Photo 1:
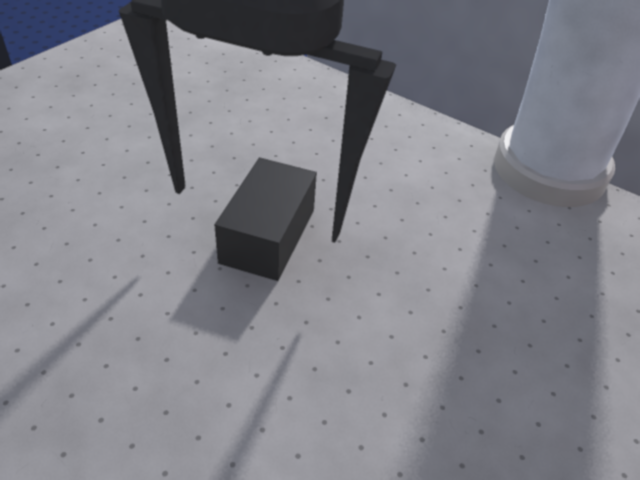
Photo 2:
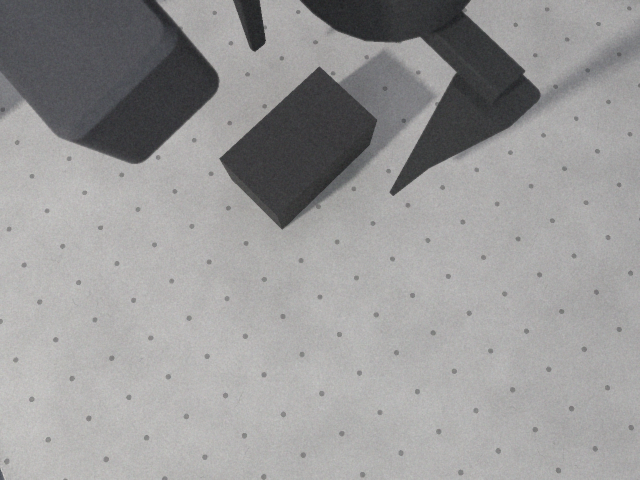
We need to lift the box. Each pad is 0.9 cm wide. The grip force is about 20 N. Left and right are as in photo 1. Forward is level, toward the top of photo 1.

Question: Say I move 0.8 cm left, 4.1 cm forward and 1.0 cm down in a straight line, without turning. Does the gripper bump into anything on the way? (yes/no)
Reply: no
